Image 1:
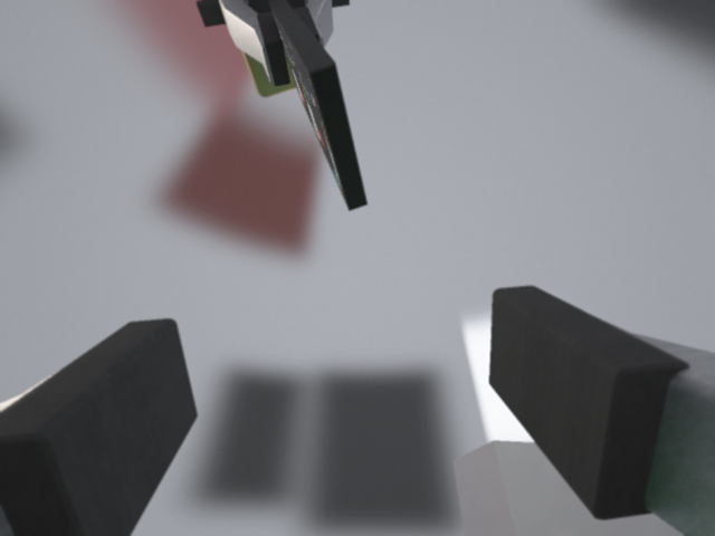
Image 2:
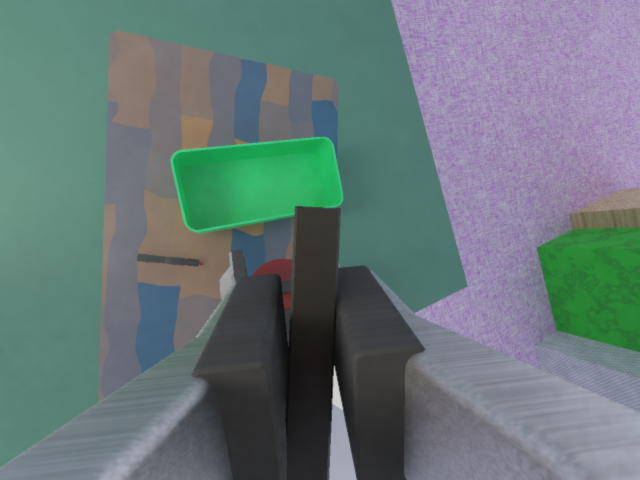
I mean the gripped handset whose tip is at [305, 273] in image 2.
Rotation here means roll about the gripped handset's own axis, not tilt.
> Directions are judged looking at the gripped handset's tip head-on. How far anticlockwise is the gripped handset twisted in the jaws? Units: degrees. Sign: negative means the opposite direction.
7
